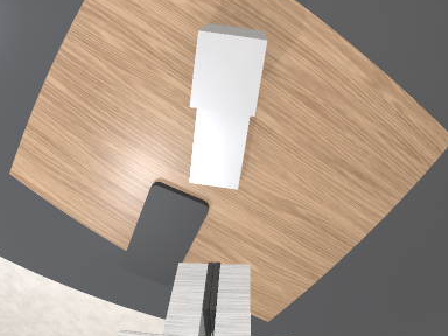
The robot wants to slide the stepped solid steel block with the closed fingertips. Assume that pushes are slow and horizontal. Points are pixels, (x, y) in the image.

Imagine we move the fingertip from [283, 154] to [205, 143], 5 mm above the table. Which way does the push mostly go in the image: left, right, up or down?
left

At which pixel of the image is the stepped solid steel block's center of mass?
[226, 86]

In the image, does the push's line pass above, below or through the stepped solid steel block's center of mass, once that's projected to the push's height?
Below it

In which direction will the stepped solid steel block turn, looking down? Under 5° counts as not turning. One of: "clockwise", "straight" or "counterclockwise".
clockwise
